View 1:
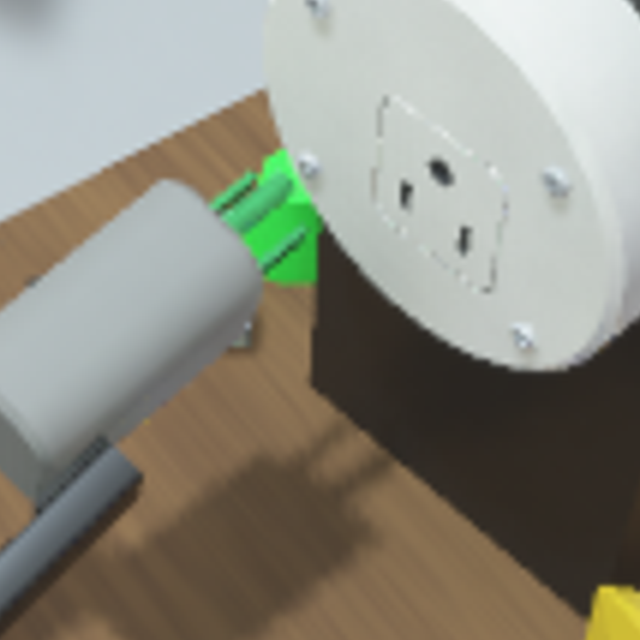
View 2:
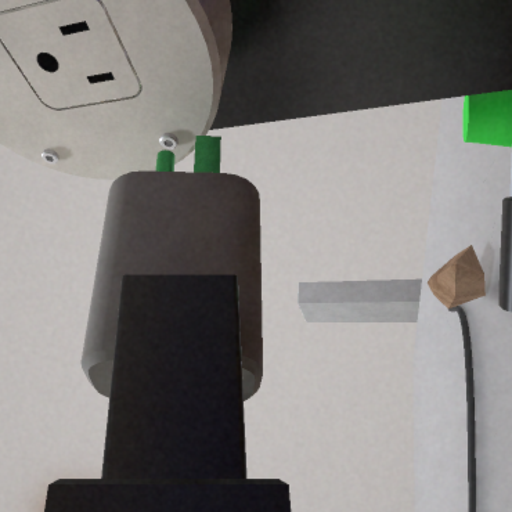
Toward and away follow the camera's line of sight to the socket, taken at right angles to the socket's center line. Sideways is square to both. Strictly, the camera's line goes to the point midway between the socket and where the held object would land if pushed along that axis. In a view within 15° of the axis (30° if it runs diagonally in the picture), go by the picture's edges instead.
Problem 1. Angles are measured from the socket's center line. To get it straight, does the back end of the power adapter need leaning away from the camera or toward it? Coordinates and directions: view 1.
Toward the camera
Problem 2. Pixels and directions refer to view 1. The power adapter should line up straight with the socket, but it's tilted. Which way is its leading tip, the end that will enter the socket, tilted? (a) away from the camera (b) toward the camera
b
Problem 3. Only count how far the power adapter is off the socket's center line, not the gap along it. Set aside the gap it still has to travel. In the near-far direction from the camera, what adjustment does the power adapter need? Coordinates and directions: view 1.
Move it nearer the camera.
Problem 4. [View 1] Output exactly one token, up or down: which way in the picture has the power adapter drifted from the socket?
up
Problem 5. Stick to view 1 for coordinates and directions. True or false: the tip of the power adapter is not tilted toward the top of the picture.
False
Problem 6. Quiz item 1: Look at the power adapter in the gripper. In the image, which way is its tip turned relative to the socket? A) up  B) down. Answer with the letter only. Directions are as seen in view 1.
A
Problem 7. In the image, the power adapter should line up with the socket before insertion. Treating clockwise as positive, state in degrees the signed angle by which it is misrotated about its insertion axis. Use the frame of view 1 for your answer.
+17°
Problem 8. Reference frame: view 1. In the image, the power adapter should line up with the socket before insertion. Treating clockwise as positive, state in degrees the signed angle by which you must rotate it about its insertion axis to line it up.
-17°
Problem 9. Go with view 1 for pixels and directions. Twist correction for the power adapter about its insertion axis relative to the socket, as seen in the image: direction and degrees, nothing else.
counterclockwise 17°
